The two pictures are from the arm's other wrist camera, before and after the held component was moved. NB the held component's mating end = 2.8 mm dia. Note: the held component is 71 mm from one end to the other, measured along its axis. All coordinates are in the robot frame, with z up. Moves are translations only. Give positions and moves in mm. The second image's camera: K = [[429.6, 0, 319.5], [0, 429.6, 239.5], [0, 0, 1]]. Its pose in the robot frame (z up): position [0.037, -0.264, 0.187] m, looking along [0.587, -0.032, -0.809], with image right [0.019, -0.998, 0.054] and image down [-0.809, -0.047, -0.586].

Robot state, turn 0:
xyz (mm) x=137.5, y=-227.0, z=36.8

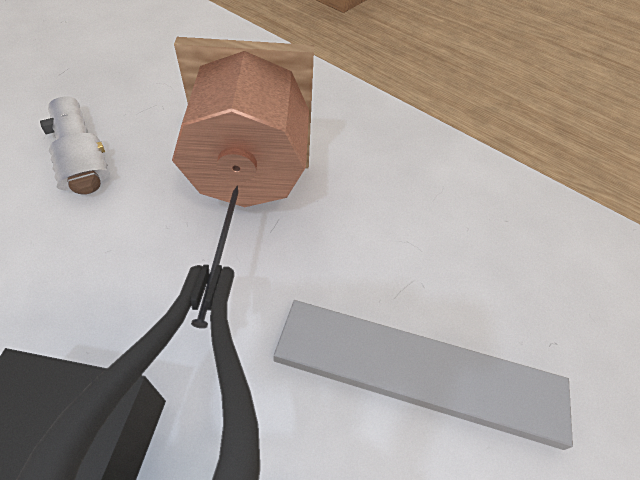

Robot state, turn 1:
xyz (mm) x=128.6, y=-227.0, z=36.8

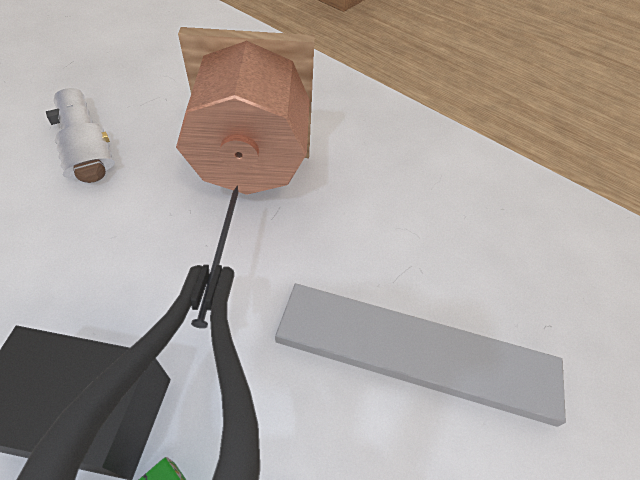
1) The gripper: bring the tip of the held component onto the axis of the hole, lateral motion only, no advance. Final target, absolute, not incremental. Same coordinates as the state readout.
x=128.6, y=-227.1, z=45.6

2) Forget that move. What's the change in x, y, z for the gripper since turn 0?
x=-8.9, y=0.0, z=0.0

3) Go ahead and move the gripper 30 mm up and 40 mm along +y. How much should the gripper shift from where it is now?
x=0.0, y=40.0, z=30.0
